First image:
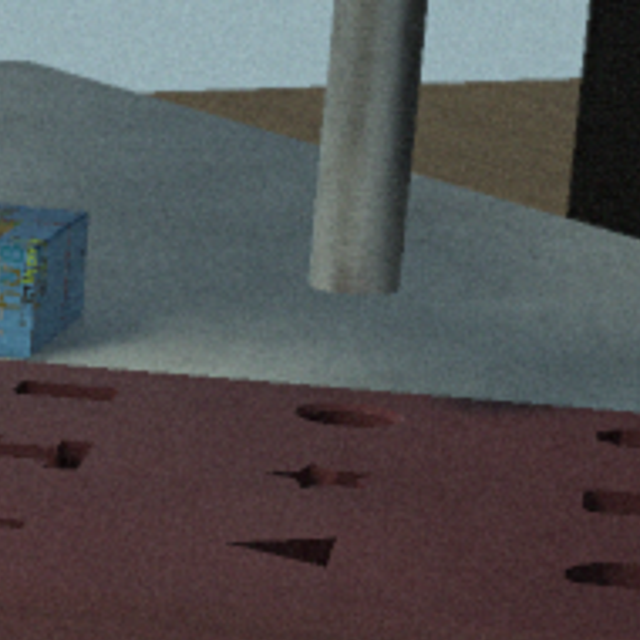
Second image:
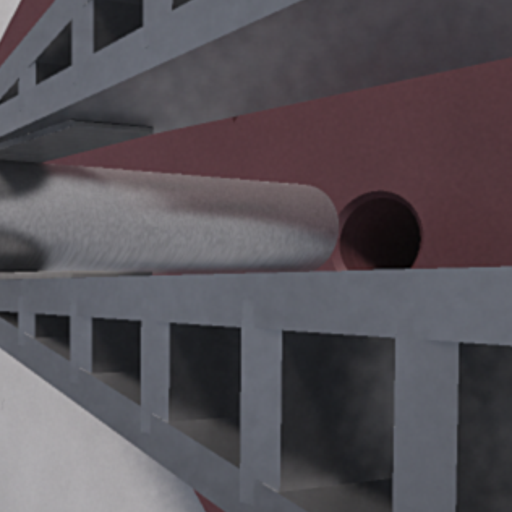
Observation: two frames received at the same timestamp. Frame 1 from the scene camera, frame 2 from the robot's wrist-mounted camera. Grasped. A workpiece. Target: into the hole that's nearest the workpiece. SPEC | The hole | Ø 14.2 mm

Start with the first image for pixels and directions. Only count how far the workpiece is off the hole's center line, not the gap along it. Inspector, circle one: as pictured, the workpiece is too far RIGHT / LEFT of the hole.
Left

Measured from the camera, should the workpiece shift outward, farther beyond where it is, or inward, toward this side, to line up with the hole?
Outward

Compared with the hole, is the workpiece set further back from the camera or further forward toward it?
Further forward
